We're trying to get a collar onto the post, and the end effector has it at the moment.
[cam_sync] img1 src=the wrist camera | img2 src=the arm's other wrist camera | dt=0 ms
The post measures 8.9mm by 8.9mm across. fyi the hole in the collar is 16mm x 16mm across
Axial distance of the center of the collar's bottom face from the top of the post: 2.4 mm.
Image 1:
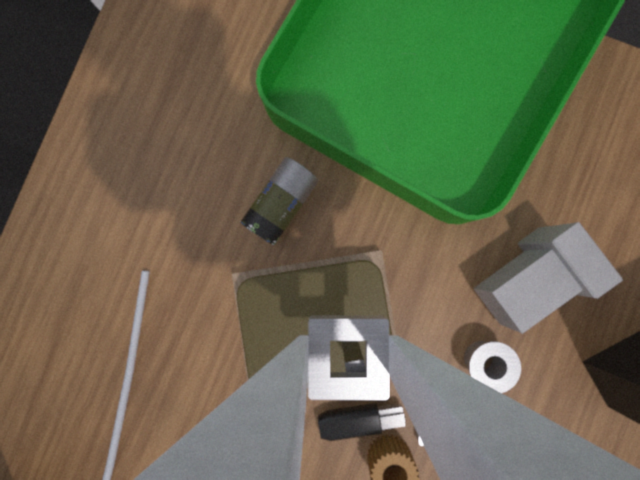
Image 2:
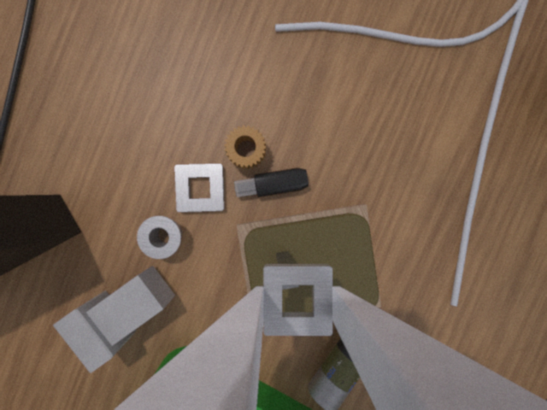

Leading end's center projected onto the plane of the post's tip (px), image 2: [296, 295]

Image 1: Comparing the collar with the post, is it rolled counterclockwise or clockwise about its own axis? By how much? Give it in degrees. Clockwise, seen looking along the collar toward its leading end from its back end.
Clockwise, 9°

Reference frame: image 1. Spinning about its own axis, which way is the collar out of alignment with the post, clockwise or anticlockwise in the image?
It's out clockwise.
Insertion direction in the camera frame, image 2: [-0.03, -0.04, 1.00]

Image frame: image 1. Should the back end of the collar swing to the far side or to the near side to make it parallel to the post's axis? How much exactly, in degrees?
Near side, 3°
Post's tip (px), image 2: [289, 280]
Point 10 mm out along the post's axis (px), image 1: [357, 378]
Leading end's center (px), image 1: [347, 354]
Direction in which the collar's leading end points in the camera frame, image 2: [0.00, 0.00, 1.00]
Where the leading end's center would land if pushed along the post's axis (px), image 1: [347, 352]
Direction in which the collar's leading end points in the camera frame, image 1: [0.00, 0.00, 1.00]
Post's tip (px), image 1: [355, 371]

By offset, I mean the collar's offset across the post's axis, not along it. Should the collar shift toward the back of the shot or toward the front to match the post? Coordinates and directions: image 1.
Toward the back

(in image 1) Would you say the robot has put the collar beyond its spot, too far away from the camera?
No
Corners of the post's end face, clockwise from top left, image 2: [279, 273], [296, 270], [298, 286], [282, 289]
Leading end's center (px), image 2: [297, 296]
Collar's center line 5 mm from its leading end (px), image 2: [297, 299]

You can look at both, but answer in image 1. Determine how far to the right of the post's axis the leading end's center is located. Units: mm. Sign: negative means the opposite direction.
-2.2

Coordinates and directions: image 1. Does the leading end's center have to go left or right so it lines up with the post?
Right
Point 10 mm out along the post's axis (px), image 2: [290, 285]

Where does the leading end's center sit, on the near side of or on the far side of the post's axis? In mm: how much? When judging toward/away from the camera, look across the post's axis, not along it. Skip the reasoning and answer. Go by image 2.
Far side, 9.0 mm

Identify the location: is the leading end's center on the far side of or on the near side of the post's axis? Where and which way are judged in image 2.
Far side

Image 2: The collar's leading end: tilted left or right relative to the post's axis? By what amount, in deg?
Right, 1°
